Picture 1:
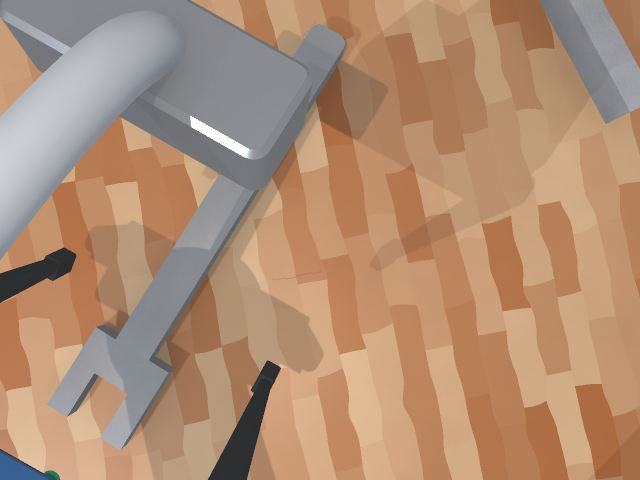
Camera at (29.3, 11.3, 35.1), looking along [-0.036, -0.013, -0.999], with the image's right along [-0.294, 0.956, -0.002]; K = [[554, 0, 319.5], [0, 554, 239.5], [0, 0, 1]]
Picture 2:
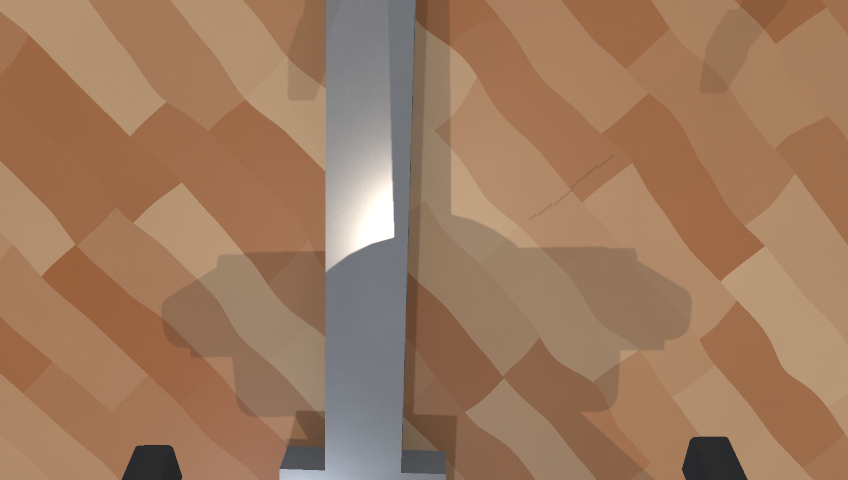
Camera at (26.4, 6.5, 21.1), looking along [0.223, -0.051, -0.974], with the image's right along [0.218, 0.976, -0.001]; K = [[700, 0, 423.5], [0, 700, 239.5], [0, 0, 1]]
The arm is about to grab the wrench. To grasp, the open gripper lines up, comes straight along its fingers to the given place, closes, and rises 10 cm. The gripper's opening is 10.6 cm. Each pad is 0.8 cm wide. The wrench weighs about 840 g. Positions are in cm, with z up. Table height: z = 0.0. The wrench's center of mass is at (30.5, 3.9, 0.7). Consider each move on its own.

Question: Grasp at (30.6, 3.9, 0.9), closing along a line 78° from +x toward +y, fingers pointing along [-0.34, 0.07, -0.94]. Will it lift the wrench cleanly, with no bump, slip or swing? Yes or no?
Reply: Yes

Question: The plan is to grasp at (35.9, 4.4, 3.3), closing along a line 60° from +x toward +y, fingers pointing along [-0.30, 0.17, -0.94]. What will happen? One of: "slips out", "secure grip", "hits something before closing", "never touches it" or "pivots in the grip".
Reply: never touches it

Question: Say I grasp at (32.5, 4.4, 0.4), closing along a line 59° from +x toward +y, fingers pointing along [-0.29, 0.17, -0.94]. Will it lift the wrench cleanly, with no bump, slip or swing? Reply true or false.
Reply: false

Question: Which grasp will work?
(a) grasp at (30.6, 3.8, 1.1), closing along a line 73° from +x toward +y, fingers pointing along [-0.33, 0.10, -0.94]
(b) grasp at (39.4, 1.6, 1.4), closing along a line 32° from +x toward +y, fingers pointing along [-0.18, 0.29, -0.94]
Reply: (a)
